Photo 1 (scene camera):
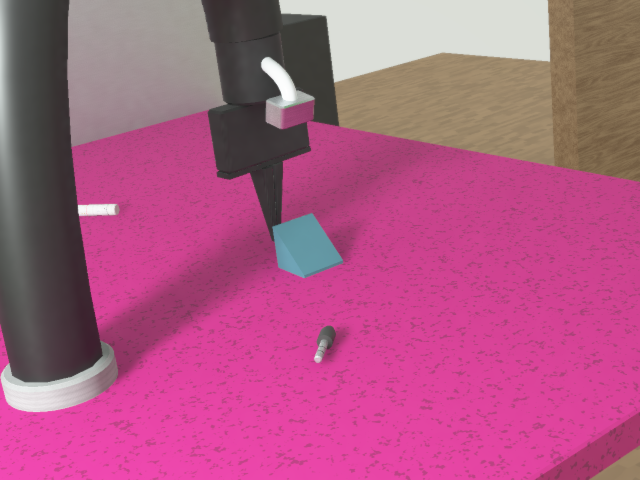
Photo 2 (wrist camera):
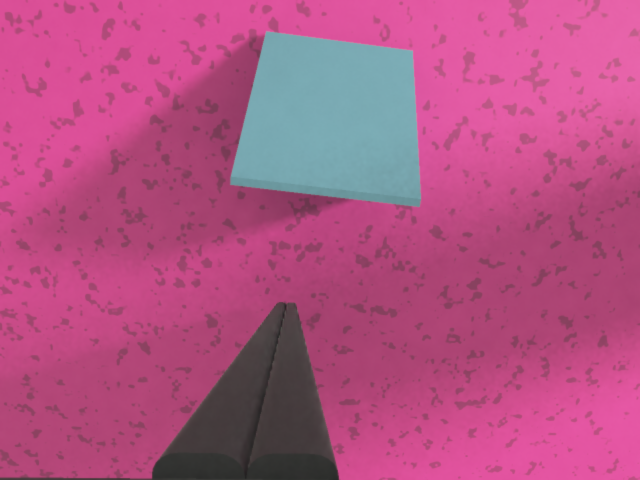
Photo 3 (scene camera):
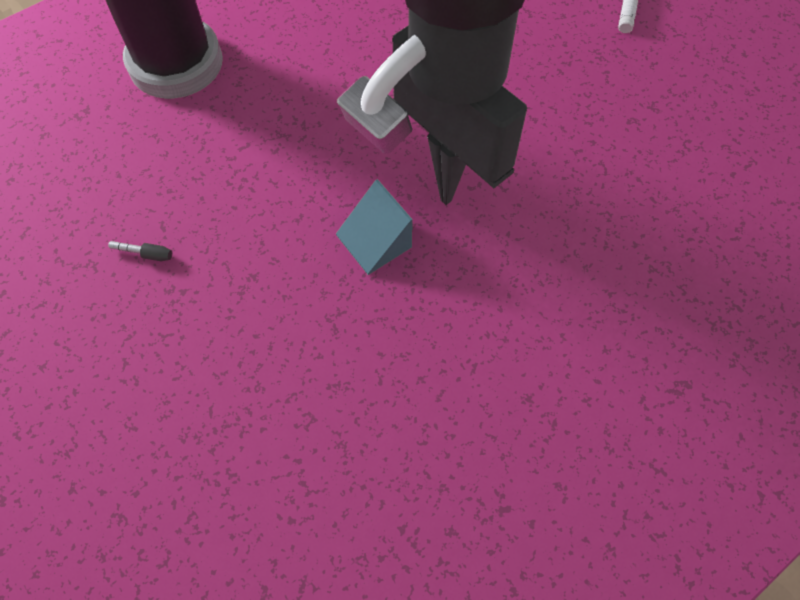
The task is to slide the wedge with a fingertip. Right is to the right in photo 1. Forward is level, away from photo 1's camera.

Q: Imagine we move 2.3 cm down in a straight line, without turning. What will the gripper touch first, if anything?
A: The table
